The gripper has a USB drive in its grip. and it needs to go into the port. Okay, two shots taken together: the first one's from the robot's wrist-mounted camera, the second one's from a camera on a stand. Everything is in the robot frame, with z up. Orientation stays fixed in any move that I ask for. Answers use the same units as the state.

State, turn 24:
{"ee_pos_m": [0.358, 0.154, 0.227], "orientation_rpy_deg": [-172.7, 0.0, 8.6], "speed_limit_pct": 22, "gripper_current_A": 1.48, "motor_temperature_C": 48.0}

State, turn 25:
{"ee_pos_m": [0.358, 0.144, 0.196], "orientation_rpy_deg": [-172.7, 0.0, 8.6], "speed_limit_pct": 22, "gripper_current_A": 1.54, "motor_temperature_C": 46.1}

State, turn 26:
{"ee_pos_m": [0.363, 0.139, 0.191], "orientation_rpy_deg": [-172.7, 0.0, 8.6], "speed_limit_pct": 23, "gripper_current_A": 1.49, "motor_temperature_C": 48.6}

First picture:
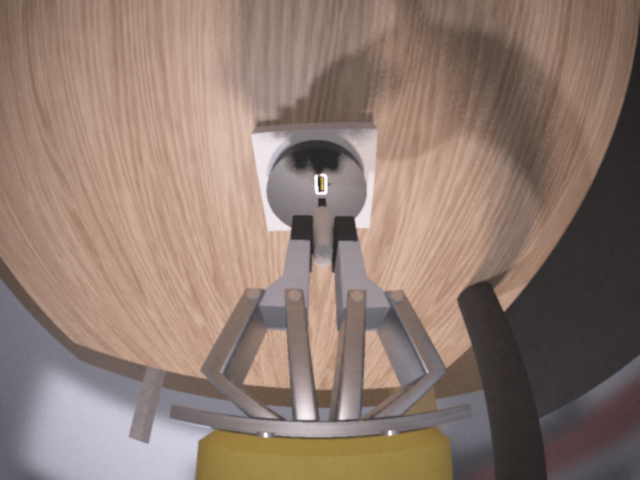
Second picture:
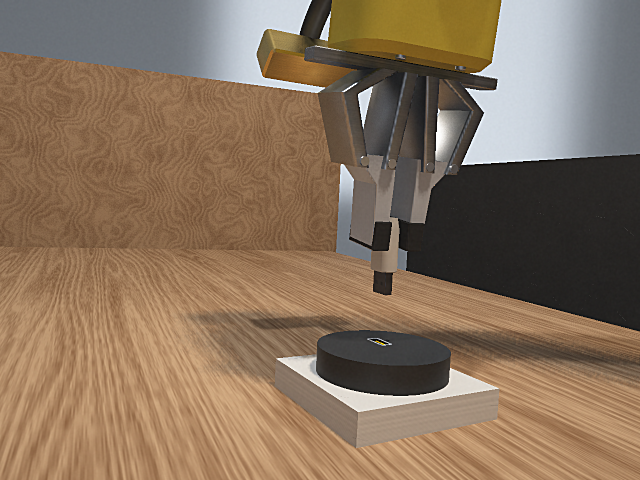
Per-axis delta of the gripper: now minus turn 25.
[0.005, -0.005, -0.005]
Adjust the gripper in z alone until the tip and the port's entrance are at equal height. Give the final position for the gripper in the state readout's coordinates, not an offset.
[0.363, 0.139, 0.165]
